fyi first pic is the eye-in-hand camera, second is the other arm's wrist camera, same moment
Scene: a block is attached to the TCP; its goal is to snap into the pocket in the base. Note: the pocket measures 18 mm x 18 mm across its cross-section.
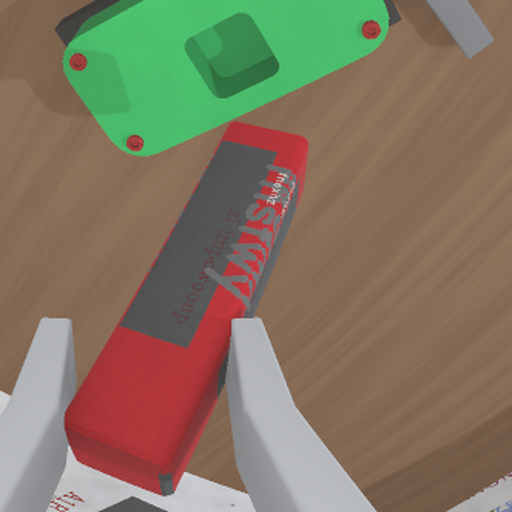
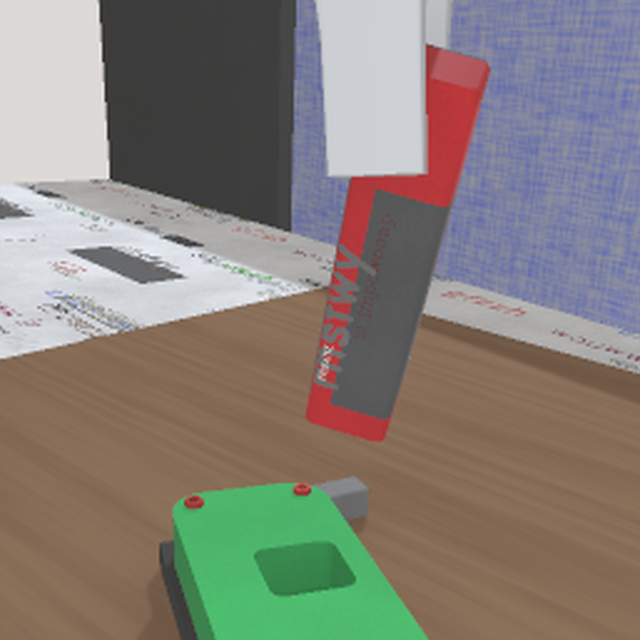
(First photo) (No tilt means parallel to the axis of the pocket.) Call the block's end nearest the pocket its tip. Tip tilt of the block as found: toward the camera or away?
As found, the tip is tilted 11° toward the camera.
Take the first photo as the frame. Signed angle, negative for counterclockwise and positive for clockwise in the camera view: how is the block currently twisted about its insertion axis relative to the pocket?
32°
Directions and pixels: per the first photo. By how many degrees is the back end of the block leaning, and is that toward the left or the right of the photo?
15°, toward the left.
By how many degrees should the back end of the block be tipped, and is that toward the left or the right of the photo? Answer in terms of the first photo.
15°, toward the right.
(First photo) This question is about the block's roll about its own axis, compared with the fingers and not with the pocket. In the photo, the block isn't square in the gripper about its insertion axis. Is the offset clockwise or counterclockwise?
Counterclockwise
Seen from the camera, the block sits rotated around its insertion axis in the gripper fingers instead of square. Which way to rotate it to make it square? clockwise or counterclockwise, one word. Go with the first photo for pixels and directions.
clockwise
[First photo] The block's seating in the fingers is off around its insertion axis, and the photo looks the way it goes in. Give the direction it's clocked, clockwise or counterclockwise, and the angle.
counterclockwise, 4°
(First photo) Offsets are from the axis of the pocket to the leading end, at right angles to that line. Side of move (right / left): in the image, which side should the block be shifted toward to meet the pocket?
Left
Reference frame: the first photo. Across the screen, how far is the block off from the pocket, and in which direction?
9 mm to the right
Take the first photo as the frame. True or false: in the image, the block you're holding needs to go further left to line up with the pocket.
True
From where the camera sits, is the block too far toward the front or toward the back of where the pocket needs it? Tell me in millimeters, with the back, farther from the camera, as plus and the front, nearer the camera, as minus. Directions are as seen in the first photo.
+6 mm
